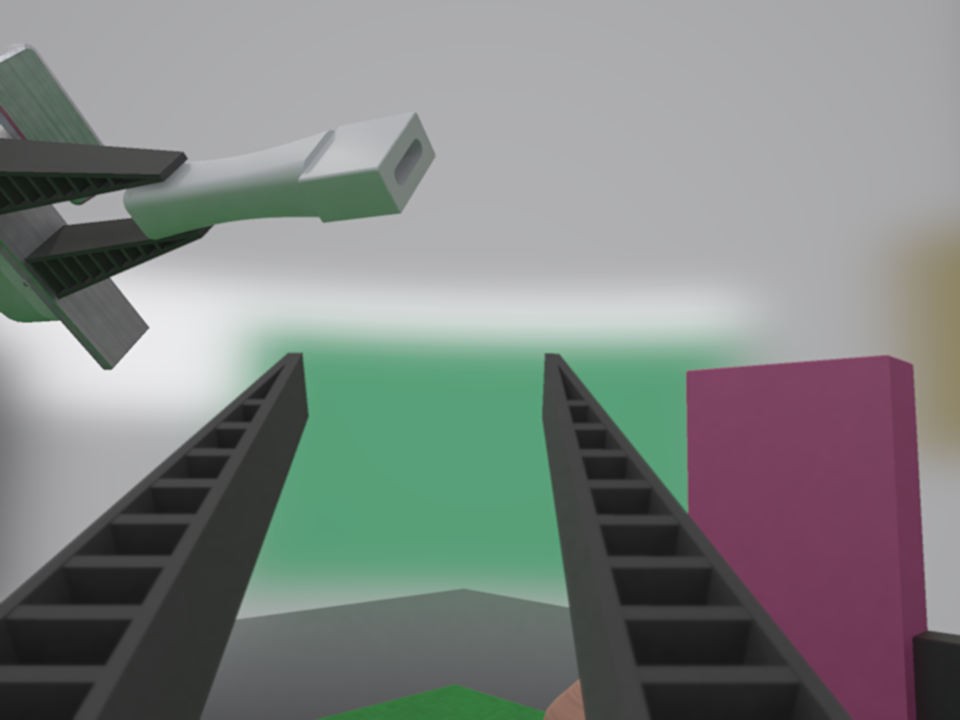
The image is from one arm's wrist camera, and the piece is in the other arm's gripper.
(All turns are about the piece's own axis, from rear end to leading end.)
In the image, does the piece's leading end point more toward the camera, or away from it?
Toward

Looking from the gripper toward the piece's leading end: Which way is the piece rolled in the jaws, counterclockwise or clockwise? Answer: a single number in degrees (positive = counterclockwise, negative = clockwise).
-3

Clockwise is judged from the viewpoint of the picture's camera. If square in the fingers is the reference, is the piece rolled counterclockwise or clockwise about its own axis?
Counterclockwise

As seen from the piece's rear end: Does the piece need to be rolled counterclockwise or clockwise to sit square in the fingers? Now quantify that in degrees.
Counterclockwise, 3 degrees
